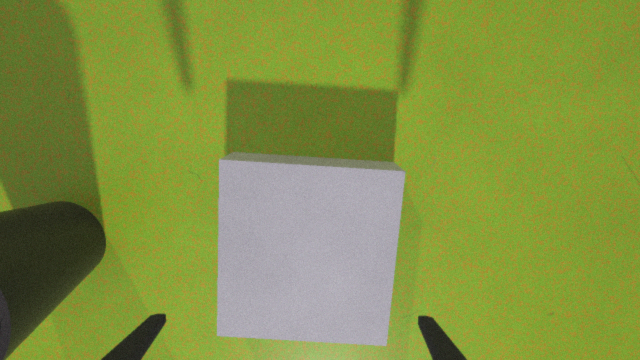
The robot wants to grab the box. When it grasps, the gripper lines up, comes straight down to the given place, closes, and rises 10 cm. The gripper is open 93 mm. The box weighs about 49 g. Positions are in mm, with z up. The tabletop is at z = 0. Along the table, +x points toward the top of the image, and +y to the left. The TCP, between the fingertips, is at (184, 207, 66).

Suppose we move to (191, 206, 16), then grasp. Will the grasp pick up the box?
Yes

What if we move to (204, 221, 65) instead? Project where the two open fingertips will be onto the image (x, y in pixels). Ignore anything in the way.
(124, 265) and (380, 267)

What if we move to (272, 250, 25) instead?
(87, 80) and (303, 81)

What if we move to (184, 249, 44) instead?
(87, 289) and (305, 291)

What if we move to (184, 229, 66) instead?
(106, 317) and (358, 319)

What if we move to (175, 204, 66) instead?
(175, 339) and (424, 341)

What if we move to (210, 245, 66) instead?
(54, 252) and (314, 254)
